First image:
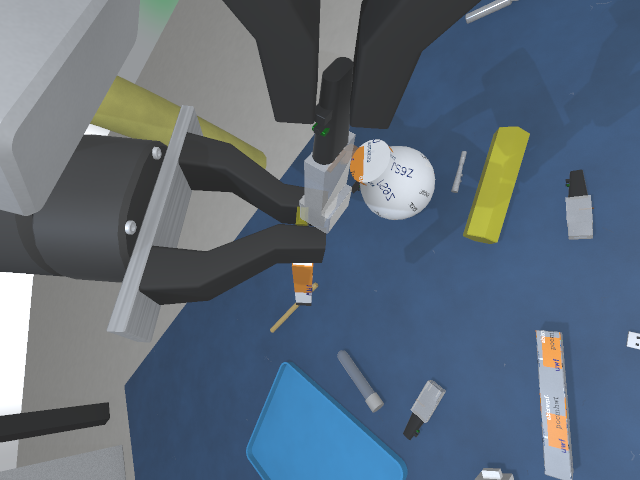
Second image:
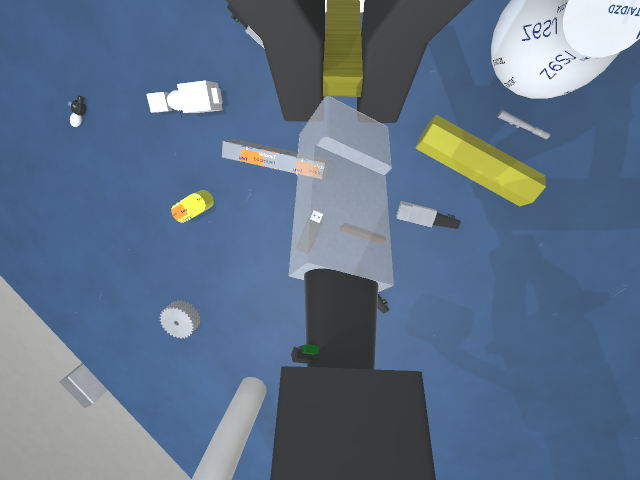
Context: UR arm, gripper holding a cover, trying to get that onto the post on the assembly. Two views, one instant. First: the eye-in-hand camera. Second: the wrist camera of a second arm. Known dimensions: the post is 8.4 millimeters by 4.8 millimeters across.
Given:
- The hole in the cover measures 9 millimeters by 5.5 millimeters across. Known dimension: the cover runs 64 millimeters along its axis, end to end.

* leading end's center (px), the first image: (324, 211)
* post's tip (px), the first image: (302, 213)
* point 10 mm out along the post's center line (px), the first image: (301, 200)
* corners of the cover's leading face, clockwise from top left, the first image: (322, 189), (349, 204), (327, 234), (299, 218)
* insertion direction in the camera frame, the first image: [-0.04, 0.44, 0.90]
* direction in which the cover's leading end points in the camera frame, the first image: [-0.04, 0.43, 0.90]
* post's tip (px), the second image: (342, 90)
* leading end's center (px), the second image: (343, 131)
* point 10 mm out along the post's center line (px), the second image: (342, 123)
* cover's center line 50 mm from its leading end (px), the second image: (341, 353)
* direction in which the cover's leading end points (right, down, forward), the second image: [0.04, -0.88, 0.47]
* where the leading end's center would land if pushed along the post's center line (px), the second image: (343, 124)
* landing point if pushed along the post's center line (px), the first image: (324, 213)
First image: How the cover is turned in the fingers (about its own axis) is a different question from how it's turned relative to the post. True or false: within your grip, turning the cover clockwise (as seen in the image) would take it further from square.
True
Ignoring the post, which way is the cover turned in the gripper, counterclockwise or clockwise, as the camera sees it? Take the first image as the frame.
It's turned clockwise in the gripper.
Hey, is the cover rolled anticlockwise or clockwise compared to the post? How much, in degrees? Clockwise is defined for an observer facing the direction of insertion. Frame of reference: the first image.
clockwise, 30.2°
